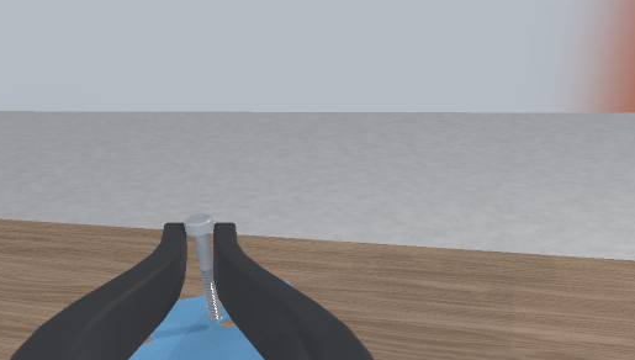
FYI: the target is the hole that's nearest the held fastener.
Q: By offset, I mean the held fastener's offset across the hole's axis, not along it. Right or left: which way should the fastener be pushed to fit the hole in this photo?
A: It should be pushed to the right.
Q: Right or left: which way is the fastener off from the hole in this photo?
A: It's off to the left.
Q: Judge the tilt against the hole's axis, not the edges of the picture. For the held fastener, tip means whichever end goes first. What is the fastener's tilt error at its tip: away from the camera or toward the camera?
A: The tip is off by 2° away from the camera.
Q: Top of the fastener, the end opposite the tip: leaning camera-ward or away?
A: Camera-ward
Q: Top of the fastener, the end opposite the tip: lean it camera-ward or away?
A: Away
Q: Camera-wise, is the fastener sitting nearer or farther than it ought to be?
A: nearer
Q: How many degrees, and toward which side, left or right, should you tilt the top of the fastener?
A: 6 degrees, right
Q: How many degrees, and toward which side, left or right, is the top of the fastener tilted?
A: 6 degrees, left
